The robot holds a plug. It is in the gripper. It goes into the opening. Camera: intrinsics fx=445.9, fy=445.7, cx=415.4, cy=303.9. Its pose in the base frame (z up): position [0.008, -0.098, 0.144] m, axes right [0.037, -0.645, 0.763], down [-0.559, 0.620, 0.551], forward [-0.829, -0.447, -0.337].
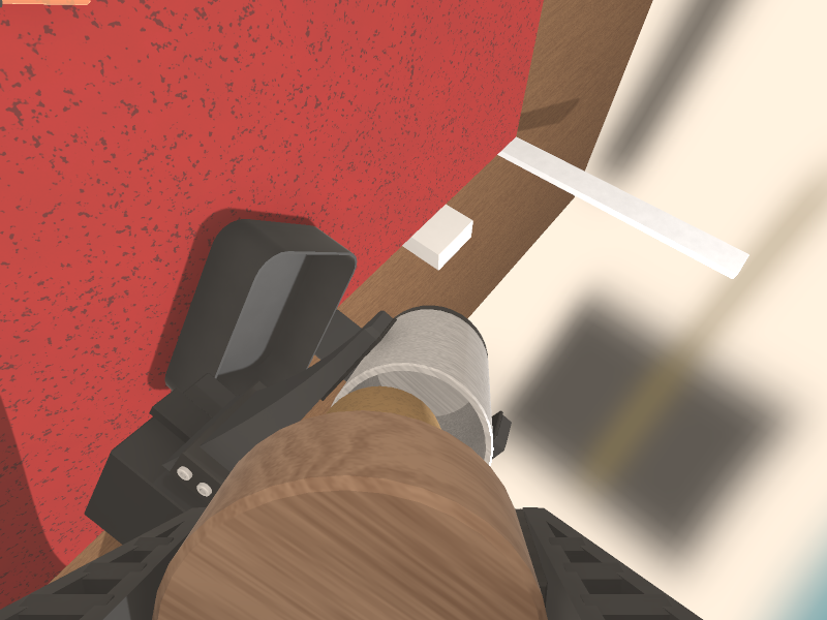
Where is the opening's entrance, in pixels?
(407, 443)
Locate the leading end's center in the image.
(380, 443)
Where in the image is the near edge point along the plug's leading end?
(398, 388)
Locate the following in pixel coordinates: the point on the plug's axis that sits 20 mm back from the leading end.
(371, 509)
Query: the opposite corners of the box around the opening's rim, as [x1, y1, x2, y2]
[332, 371, 485, 510]
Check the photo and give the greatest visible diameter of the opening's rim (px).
156
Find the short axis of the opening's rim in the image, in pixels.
136
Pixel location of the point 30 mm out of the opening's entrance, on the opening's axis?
(376, 552)
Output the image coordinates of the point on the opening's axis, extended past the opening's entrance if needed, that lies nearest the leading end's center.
(405, 448)
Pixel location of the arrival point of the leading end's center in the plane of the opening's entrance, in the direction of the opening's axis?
(382, 438)
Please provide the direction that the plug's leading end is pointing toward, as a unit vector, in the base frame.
[-0.67, -0.58, -0.46]
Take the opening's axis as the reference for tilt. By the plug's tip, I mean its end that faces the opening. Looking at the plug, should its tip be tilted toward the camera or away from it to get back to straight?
toward
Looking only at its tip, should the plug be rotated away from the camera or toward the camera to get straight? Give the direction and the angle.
Toward the camera, 2.3°
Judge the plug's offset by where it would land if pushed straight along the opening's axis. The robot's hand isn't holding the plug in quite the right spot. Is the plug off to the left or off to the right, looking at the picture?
It's off to the left.
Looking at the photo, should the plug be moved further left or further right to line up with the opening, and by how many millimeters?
Further right, 5.3 mm
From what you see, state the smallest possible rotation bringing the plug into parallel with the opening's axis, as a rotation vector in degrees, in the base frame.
[-6, 4, 3]
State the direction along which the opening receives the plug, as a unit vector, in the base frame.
[-0.66, -0.66, -0.35]
